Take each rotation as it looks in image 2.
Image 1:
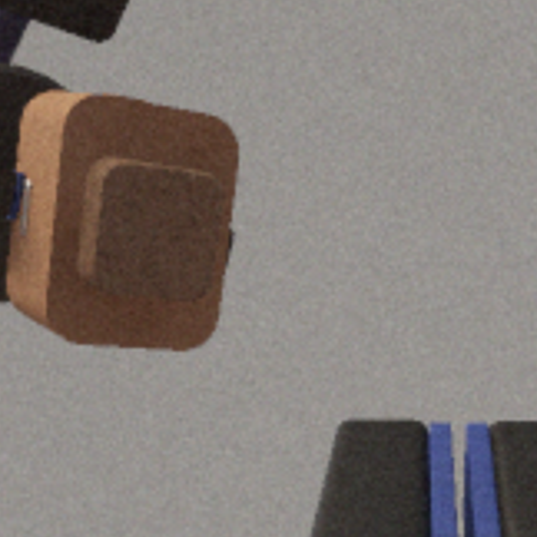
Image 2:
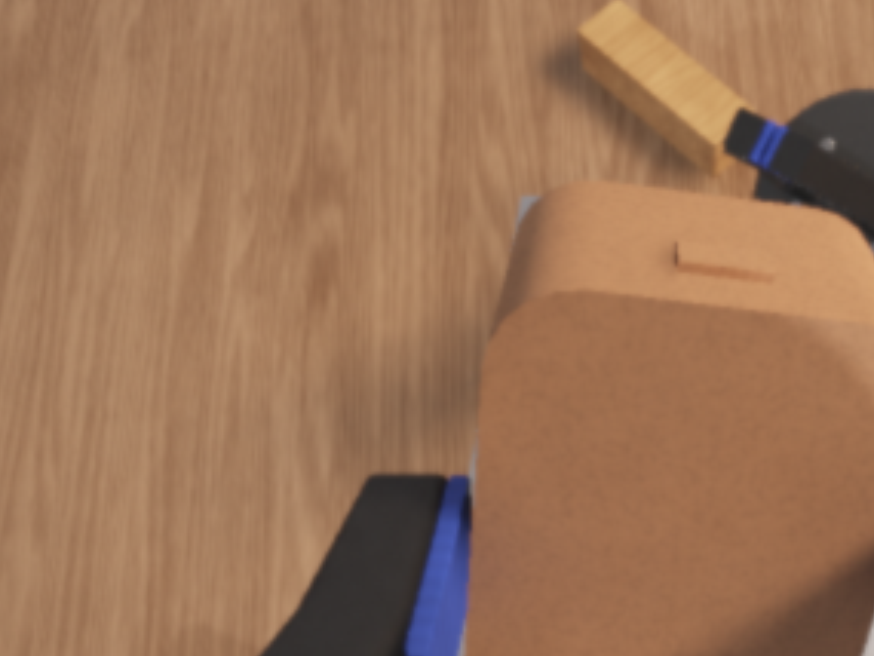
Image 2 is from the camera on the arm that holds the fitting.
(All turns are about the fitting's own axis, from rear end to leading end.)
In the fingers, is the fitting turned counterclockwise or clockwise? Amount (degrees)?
7° clockwise
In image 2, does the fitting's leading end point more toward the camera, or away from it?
Away
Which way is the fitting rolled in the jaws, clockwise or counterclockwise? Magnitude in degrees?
7° clockwise
